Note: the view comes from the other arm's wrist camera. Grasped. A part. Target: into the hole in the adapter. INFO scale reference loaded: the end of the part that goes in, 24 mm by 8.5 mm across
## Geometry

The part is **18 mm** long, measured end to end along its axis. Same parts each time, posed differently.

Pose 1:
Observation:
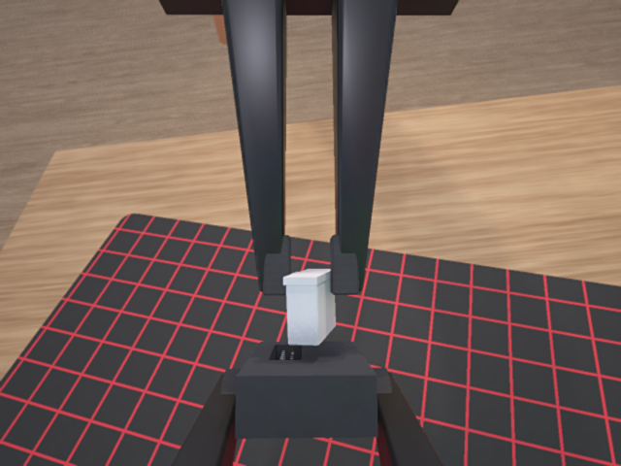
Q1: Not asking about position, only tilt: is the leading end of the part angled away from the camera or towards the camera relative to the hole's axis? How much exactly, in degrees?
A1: away, 4.8 degrees

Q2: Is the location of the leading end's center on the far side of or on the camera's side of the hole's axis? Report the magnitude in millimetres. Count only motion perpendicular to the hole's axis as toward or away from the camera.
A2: camera's side, 5 mm
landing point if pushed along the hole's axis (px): [314, 354]

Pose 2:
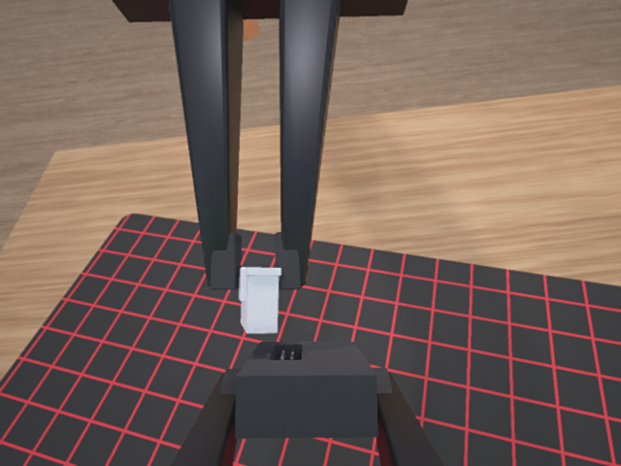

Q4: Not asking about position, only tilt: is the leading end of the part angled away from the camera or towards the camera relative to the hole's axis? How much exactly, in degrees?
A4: 0.0 degrees
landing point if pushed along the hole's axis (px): [257, 351]

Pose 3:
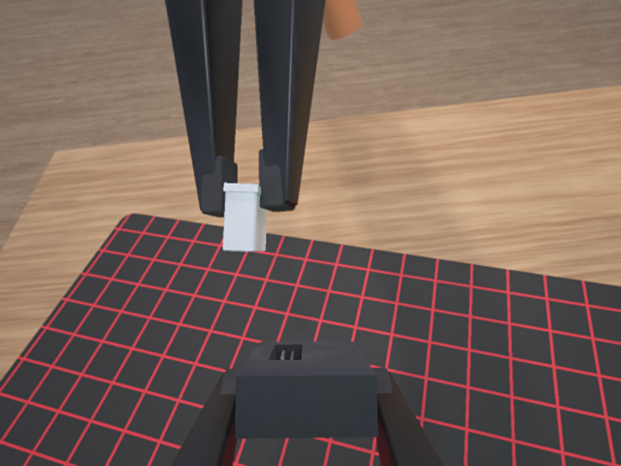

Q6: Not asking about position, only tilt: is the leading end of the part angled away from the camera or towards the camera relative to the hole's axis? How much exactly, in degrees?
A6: away, 3.5 degrees

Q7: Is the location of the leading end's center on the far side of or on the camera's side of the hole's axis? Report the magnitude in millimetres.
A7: camera's side, 3 mm
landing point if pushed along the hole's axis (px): [245, 354]

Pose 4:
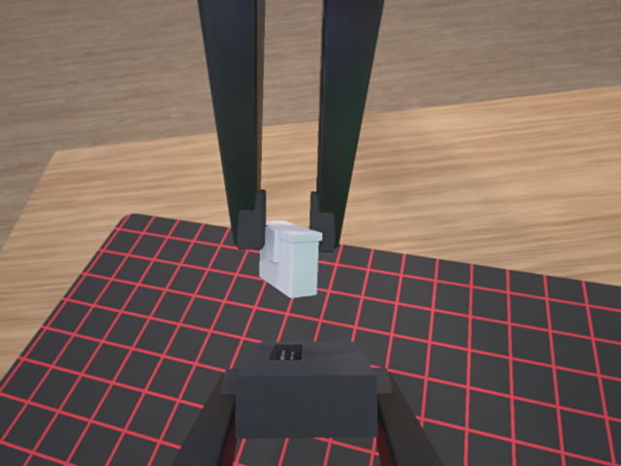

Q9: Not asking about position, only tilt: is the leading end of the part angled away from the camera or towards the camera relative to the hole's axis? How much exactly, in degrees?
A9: away, 14.9 degrees

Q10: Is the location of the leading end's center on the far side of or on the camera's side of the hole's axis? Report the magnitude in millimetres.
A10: 0 mm
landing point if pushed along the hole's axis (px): [286, 351]

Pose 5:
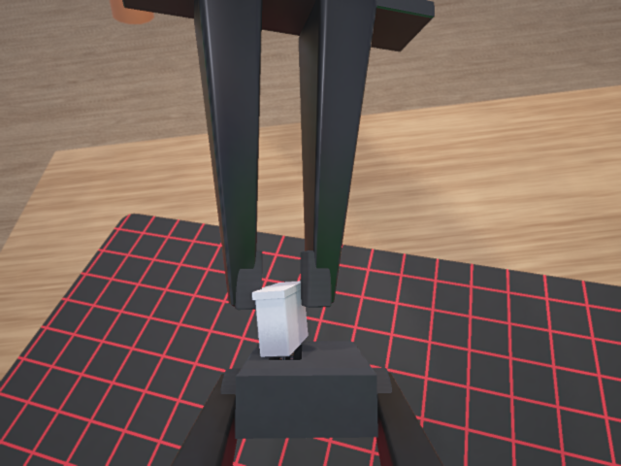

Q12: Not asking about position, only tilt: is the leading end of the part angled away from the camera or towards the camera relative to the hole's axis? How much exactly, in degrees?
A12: away, 3.2 degrees
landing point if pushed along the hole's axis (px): [286, 351]
